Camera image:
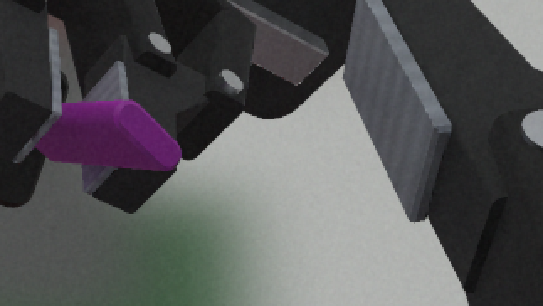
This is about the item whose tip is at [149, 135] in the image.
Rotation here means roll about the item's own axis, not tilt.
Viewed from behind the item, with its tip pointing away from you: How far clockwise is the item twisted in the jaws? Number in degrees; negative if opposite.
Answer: -19

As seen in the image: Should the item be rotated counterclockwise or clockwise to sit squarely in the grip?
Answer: counterclockwise
